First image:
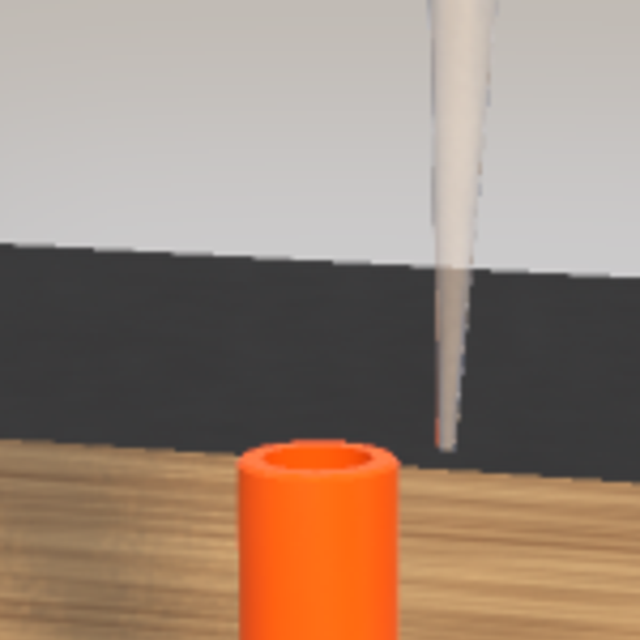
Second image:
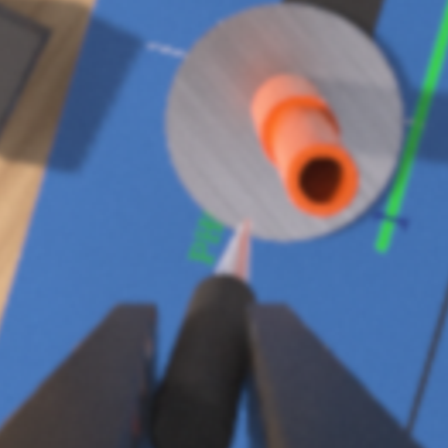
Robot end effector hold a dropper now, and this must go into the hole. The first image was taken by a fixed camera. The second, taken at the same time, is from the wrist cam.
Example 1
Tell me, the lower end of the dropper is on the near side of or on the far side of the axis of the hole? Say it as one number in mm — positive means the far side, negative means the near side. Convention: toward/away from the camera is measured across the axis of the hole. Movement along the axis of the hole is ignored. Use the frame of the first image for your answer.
-10.7
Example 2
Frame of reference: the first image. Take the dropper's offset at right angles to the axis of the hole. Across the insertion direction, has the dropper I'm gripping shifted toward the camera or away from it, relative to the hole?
It has shifted toward the camera.
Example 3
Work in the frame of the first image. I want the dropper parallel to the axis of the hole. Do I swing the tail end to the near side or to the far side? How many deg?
far side, 6°
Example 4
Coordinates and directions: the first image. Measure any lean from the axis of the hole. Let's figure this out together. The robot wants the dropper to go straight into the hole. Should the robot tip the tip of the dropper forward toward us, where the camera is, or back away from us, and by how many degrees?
Forward toward us, 6 degrees.
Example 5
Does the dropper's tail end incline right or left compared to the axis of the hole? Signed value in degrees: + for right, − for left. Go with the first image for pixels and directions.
+2
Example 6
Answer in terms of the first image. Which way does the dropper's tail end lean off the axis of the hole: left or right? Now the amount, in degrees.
right, 2°
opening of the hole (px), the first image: (317, 458)
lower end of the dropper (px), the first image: (446, 448)
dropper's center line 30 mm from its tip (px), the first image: (461, 62)
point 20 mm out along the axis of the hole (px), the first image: (316, 207)
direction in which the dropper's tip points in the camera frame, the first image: [-0.02, 0.93, 0.36]
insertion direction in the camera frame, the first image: [0.01, 0.96, 0.27]
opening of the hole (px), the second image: (322, 180)
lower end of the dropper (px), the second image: (247, 221)
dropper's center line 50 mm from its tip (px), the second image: (222, 312)
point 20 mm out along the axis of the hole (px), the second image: (335, 206)
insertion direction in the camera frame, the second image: [0.00, 0.00, 1.00]
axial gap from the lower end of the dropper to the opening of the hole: 3.2 mm
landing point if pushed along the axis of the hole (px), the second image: (246, 217)
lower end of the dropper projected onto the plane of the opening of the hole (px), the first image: (446, 488)
